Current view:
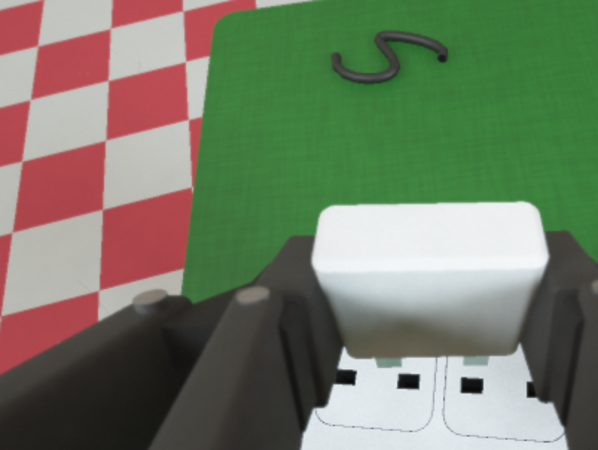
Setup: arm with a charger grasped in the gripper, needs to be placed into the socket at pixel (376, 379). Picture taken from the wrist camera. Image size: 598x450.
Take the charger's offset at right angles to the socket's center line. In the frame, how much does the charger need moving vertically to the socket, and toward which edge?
2.3 mm, toward the top edge
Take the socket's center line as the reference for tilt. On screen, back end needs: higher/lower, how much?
Lower, 12°
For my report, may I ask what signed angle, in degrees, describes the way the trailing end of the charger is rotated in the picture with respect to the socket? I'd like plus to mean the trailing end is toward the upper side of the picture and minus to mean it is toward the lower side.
+12°
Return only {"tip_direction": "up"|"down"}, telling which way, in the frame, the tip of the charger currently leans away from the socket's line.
{"tip_direction": "down"}
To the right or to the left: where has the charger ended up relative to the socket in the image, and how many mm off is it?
To the right, 21.8 mm
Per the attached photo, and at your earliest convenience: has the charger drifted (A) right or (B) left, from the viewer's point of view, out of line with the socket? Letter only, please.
A
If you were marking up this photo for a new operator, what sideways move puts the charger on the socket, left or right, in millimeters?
Left, 21.8 mm
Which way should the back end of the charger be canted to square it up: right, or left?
It should be canted left.
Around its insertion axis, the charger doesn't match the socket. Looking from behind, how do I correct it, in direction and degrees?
Clockwise by 6°
